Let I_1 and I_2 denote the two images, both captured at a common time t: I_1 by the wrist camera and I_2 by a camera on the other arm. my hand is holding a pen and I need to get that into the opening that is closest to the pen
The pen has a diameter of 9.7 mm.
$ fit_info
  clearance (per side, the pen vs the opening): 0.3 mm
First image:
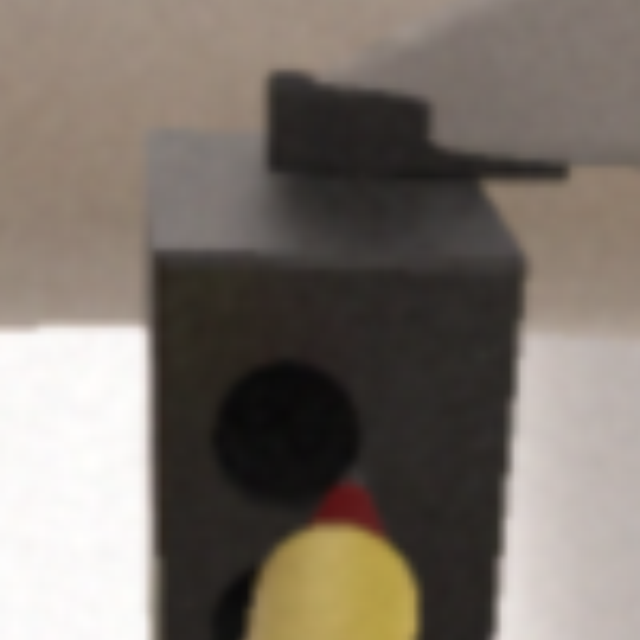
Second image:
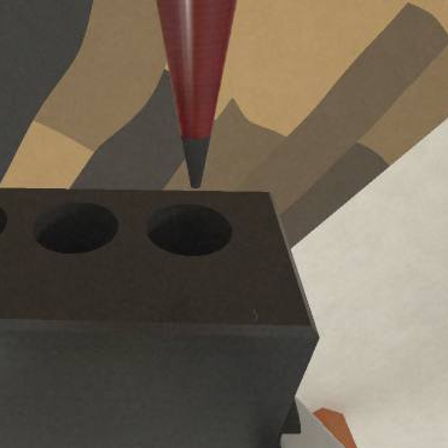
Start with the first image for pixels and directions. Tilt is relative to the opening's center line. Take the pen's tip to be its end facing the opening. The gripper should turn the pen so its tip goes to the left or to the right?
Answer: So the tip goes to the left.
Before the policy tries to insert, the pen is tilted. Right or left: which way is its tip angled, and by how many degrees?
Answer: Right, 8 degrees
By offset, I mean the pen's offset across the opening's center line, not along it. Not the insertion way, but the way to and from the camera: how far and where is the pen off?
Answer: 1.3 mm too far from the camera
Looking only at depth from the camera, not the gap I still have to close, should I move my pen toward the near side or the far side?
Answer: Toward the near side.
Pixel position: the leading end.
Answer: (353, 475)
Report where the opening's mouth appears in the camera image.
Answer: (286, 437)
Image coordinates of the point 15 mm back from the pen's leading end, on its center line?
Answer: (341, 563)
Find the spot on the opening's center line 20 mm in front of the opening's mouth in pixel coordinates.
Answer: (306, 527)
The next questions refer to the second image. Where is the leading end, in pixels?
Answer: (195, 186)
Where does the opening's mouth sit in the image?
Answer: (188, 228)
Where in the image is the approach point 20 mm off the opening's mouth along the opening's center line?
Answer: (206, 49)
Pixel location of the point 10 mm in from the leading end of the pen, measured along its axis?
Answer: (196, 81)
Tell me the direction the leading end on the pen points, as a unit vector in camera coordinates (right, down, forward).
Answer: [0.07, 0.80, 0.60]
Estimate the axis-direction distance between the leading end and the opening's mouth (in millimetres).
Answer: 8.2
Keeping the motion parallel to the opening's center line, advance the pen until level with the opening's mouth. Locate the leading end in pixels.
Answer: (189, 249)
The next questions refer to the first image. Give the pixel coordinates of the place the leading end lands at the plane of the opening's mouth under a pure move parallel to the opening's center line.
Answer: (343, 441)
